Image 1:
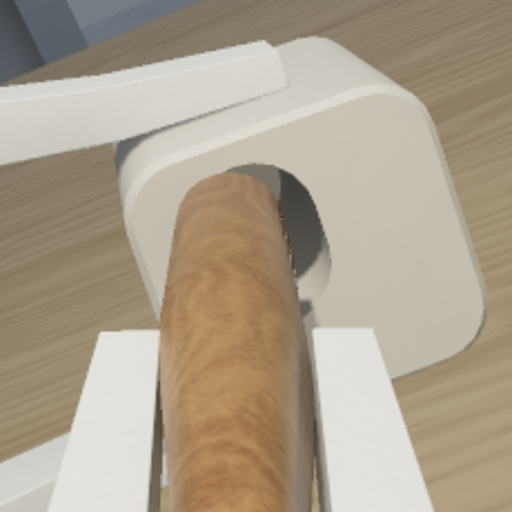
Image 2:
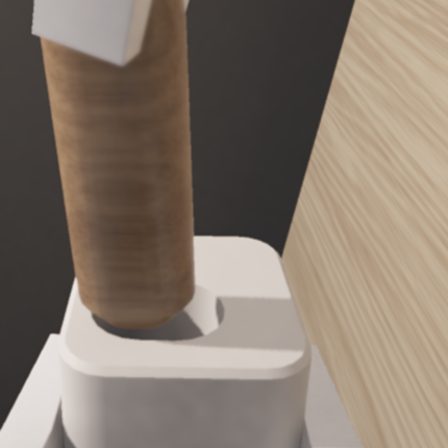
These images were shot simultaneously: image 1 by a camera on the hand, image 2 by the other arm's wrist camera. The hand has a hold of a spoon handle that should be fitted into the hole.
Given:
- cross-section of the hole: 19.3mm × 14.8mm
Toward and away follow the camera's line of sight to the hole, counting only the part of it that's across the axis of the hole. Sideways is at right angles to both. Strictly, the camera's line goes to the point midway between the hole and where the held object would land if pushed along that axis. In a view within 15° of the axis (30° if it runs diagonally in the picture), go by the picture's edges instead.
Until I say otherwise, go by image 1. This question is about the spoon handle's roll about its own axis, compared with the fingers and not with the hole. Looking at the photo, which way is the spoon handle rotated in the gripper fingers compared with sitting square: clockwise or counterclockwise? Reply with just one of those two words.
counterclockwise

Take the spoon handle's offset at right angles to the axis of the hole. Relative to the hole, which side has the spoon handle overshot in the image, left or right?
Left

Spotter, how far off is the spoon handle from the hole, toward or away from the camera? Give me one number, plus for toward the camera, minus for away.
+2.8 mm

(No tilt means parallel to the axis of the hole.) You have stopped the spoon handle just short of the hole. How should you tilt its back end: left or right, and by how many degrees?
Right, 5.8°

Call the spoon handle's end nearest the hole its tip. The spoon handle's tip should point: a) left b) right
a

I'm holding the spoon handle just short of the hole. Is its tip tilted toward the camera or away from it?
Away from the camera.

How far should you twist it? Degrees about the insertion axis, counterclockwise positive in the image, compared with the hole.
+5.4

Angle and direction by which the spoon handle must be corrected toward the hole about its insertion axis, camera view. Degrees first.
5.4° counterclockwise

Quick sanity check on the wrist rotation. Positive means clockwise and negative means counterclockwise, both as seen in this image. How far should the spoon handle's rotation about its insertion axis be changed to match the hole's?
-5.4°
